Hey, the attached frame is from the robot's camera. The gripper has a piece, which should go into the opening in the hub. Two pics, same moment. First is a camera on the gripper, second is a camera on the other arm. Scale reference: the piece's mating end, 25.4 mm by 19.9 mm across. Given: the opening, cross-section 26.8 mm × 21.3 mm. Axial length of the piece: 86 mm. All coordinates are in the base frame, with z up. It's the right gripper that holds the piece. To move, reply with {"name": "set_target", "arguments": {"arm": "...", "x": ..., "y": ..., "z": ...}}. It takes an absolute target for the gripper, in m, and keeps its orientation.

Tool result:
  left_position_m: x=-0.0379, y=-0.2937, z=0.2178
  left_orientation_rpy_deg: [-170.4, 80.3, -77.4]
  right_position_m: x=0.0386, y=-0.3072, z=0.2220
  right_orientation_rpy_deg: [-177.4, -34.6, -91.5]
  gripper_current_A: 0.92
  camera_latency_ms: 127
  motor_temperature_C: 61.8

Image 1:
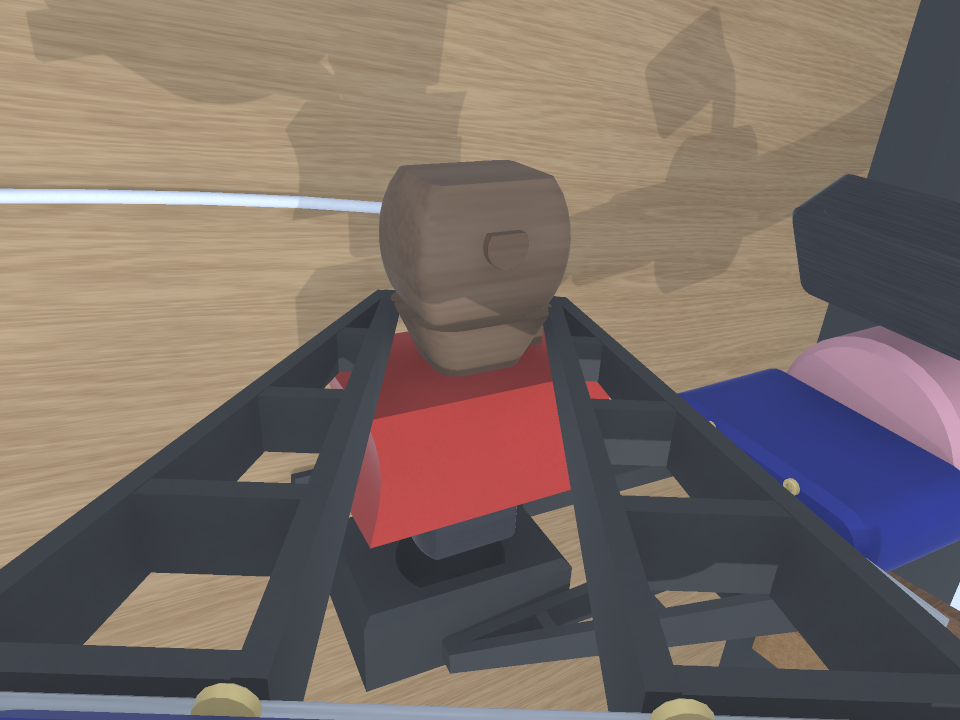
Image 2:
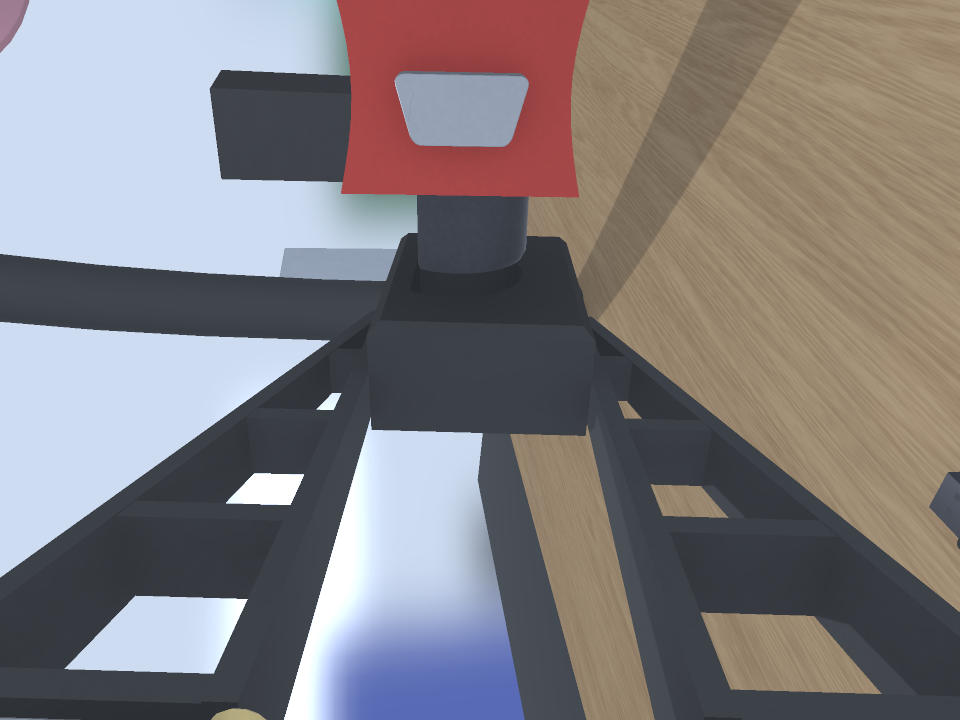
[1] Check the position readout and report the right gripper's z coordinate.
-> 0.2220 m
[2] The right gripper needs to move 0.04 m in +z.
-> {"name": "set_target", "arguments": {"arm": "right", "x": 0.0386, "y": -0.3072, "z": 0.2620}}
